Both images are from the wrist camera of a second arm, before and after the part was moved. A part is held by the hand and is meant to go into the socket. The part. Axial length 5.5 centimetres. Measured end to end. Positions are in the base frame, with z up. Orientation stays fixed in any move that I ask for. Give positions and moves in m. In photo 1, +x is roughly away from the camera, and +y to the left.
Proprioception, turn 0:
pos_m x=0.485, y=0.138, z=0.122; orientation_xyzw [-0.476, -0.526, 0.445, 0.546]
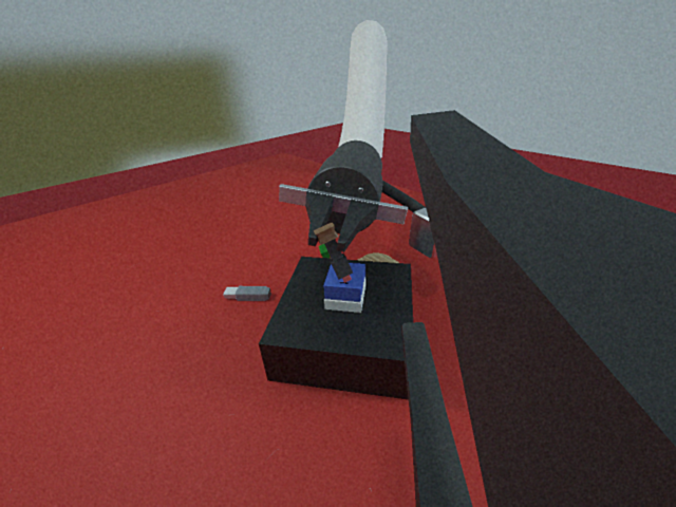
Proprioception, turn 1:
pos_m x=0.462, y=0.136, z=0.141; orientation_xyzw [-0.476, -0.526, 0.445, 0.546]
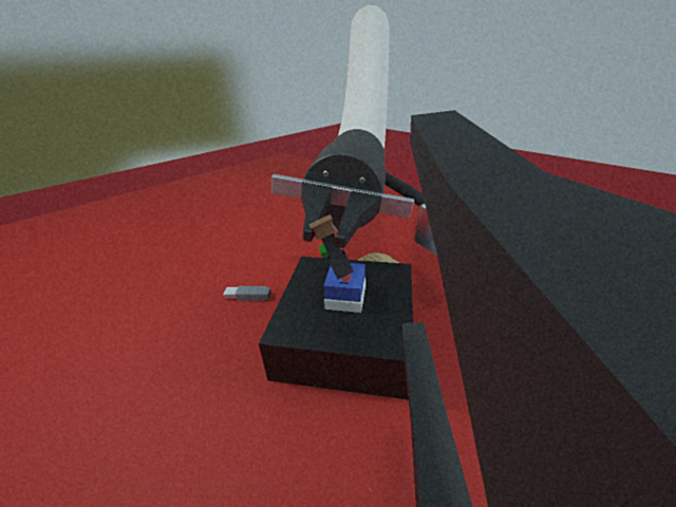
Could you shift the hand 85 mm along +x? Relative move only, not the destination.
x=0.085, y=0.000, z=0.000
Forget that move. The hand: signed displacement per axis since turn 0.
x=-0.023, y=-0.002, z=0.019
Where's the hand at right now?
x=0.462, y=0.136, z=0.141
